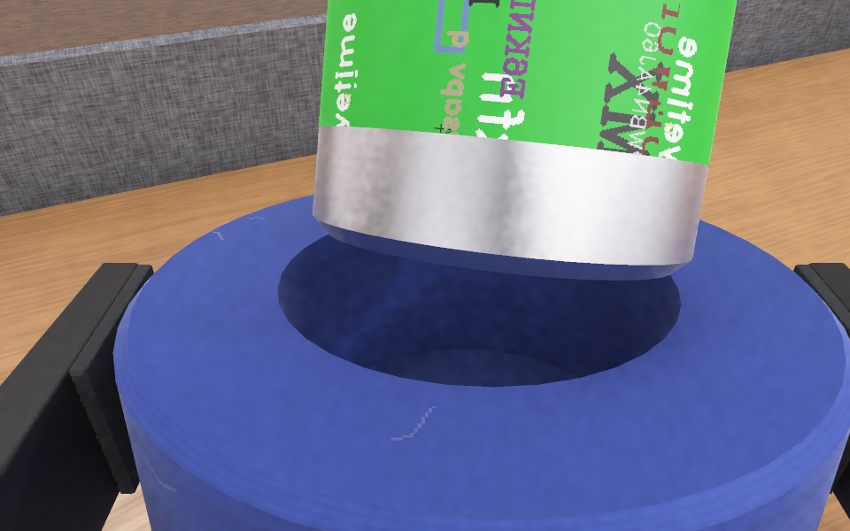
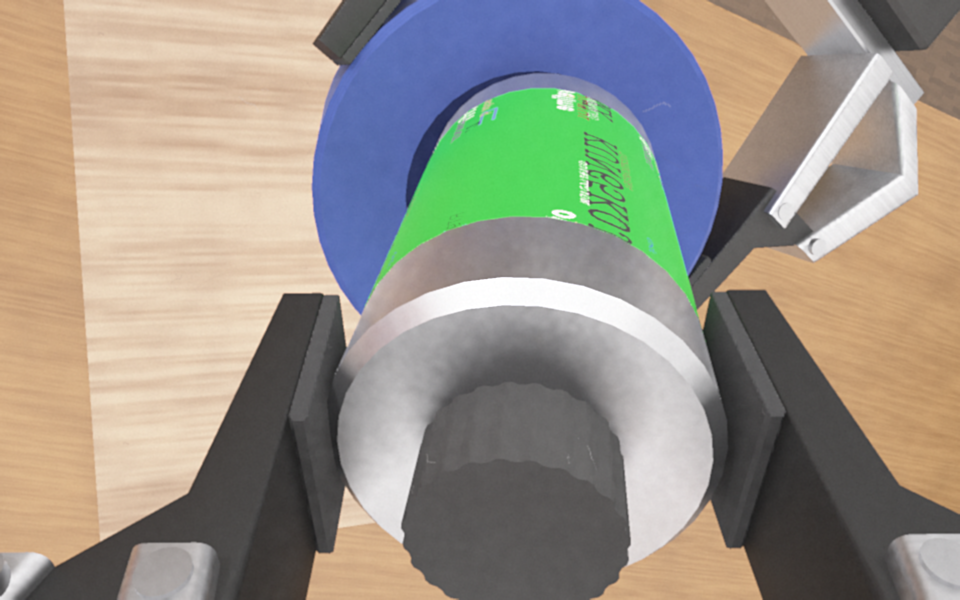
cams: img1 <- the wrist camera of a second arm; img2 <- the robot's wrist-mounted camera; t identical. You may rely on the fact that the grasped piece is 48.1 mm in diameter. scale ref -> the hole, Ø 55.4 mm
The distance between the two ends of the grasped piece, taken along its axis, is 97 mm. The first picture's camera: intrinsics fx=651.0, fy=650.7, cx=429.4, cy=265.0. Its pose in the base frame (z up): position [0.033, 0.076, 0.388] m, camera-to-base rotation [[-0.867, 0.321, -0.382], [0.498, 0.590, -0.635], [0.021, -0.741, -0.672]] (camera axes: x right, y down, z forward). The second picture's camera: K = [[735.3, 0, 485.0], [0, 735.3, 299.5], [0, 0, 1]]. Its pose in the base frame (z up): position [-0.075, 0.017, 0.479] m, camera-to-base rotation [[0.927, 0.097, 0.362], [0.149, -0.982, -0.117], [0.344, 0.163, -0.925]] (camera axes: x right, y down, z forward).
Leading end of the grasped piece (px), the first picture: (496, 245)
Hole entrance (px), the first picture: (475, 273)
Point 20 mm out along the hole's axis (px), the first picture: (480, 134)
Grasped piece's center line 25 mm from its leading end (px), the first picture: (519, 49)
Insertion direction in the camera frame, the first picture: [0.00, 0.91, 0.41]
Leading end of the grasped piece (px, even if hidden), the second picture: (542, 183)
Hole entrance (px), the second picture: (528, 197)
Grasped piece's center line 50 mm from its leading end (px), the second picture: (532, 305)
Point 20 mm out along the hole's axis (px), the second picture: (549, 226)
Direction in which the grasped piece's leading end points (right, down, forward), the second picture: [0.10, -0.52, 0.85]
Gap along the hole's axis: 6.4 mm
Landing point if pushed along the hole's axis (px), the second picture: (535, 175)
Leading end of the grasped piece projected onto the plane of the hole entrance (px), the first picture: (494, 288)

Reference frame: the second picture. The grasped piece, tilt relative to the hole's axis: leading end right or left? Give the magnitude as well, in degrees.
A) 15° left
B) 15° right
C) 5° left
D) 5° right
B

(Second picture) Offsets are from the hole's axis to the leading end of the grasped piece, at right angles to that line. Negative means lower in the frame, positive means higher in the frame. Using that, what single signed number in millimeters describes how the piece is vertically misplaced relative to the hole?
+5.1 mm

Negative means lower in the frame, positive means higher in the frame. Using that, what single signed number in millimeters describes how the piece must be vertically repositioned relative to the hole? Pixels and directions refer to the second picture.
-5.1 mm

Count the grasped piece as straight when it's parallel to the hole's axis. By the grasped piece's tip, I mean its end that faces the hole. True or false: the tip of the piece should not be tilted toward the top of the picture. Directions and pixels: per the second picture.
True

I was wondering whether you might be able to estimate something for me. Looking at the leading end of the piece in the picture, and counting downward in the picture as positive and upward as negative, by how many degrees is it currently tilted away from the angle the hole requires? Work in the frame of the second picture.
-7°
